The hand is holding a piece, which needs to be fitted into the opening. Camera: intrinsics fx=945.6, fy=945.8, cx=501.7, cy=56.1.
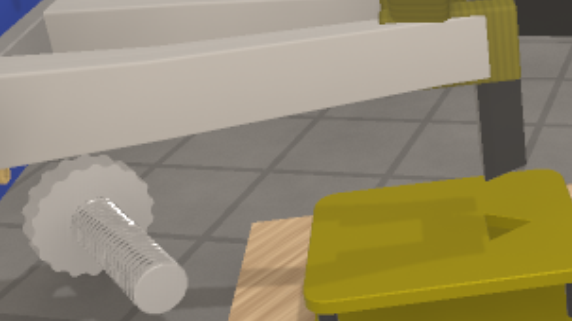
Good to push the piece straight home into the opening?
Yes. It's lined up and straight, so guide it straight in.
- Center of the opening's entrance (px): [502, 224]
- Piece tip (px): [497, 169]
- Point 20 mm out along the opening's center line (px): [497, 161]
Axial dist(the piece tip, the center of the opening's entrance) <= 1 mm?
No
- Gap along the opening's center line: 17.6 mm
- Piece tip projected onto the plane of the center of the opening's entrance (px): [501, 224]
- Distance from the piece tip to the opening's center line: 0.1 mm
